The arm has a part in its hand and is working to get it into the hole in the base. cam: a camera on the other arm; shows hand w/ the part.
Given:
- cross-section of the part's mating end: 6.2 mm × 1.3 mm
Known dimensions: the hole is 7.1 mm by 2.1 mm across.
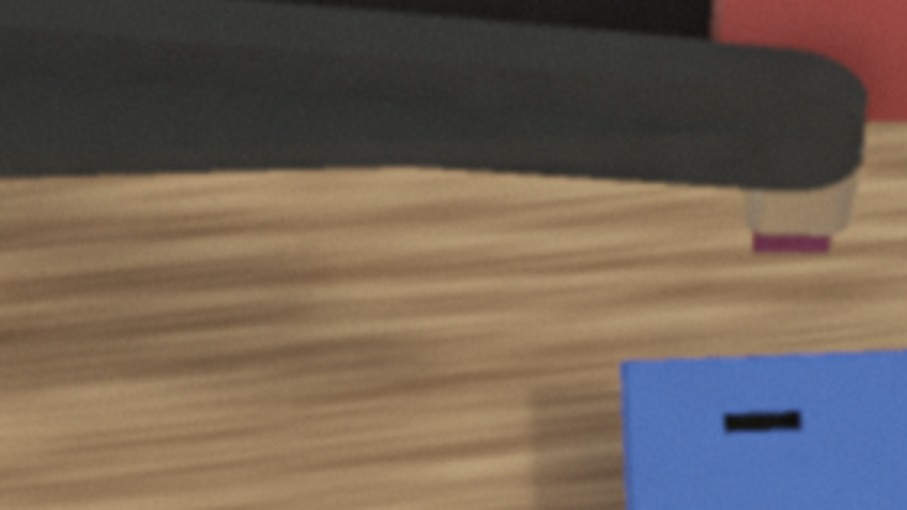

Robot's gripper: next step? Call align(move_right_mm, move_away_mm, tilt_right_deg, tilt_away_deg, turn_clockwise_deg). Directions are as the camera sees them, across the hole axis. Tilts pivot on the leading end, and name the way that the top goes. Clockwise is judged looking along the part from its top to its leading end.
align(-1.9, 1.7, -3, -3, 0)
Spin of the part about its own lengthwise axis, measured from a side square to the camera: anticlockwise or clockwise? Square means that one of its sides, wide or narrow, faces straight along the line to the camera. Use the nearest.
Anticlockwise
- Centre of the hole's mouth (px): [762, 421]
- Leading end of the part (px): [790, 247]
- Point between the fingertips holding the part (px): [870, 66]
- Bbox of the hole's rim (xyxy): [722, 410, 802, 433]
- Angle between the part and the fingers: 93 deg
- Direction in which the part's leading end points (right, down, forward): [-0.09, 0.49, 0.86]
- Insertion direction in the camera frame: [-0.03, 0.45, 0.89]
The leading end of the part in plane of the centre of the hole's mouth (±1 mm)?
No
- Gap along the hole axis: 29.6 mm
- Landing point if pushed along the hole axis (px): [782, 438]
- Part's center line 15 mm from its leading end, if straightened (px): [794, 132]
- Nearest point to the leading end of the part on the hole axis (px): [767, 229]
